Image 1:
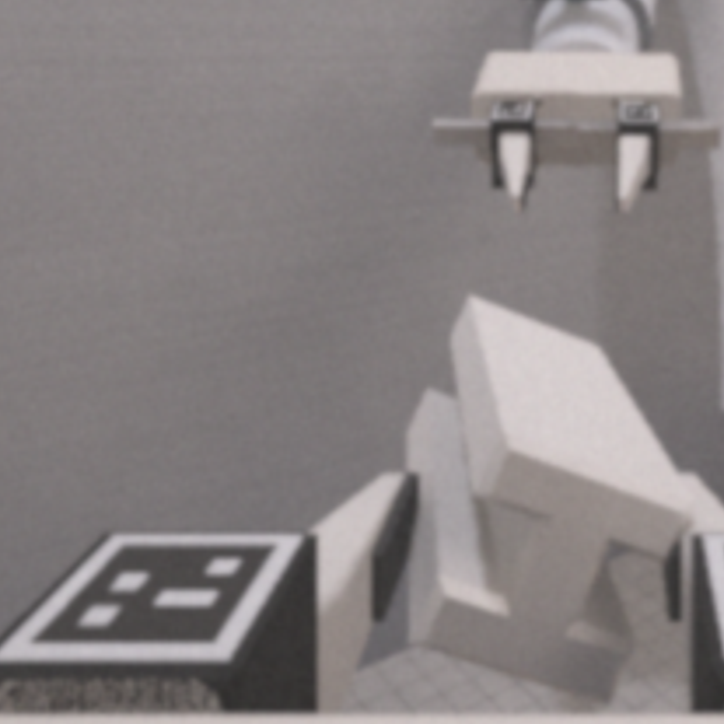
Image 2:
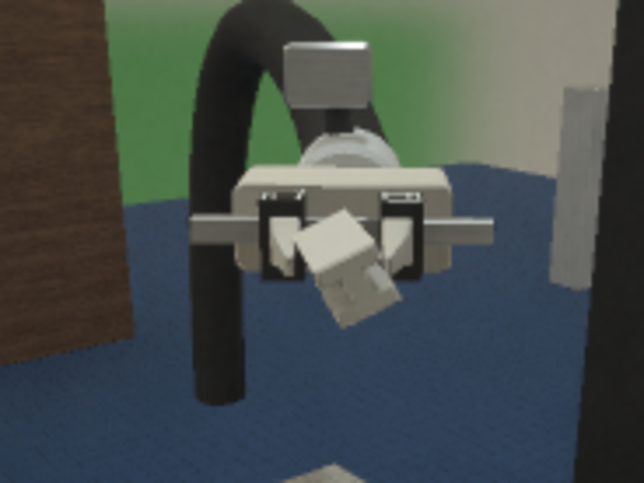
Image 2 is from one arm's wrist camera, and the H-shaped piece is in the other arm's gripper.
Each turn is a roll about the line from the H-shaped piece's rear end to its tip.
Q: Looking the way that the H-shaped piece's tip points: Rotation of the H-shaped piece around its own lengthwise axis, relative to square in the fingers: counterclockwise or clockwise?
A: Clockwise
